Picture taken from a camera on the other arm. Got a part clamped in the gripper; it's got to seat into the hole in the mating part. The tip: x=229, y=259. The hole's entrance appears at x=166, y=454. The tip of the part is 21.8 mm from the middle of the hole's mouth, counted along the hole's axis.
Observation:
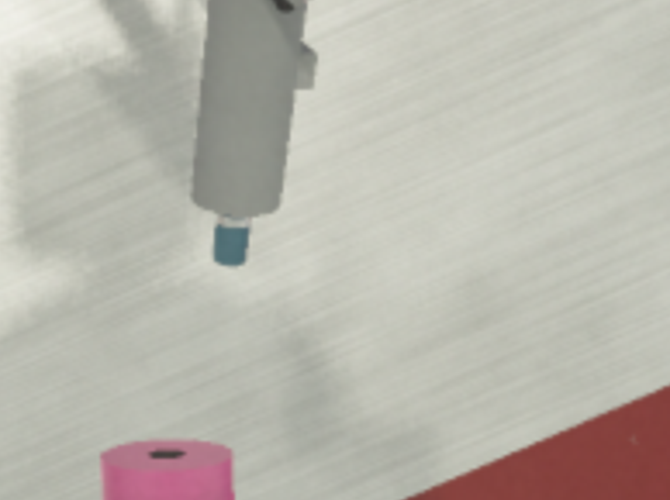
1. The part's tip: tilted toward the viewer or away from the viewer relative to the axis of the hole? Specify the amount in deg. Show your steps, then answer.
If it were straight, the part would be seen about 86° from end-on
It's seen about 66° from end-on
Its back end leans 86 - 66 = 20° toward the viewer, so its tip points away from the viewer
So: away, 20°
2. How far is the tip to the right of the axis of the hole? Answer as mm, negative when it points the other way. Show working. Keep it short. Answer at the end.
Tip at x=229, y=259, hole at x=166, y=454
Gap along the axis ≈ 21.8 mm
Pushed straight in, it lands at x=232, y=449
Its miss has a component of 66.0 px to the right
Scale that way ≈ 8.74 px/mm
Offset = 66.0 / 8.74 = 7.6 mm
So: 7.6
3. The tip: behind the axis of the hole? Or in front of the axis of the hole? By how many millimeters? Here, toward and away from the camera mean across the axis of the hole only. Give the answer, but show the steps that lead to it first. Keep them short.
Tip at x=229, y=259, hole at x=166, y=454
Gap along the axis ≈ 21.8 mm
Pushed straight in, it lands at x=232, y=449
Its miss has a component of 3.6 px away from the viewer
Scale that way ≈ 2.05 px/mm
Offset = 3.6 / 2.05 = 1.8 mm
So: behind, 1.8 mm
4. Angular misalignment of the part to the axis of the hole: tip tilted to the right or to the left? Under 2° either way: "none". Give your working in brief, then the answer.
Tip at x=229, y=259
20 mm back along its center line: x=248, y=82
If it were straight, that would be at x=225, y=75
The difference has a component of 20.3 px to the right
At about 9.5 px/mm, that's 20.3 / 9.5 = 2.1 mm
Its back end leans asin(2.1 / 20) = 6° that way, so its tip points to the left
So: left
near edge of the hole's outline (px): x=166, y=458
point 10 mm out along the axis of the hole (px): x=164, y=367
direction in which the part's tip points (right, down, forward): [-0.05, 0.86, 0.51]
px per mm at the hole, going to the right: 8.8
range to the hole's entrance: 12.8 cm
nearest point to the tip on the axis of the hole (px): x=161, y=263
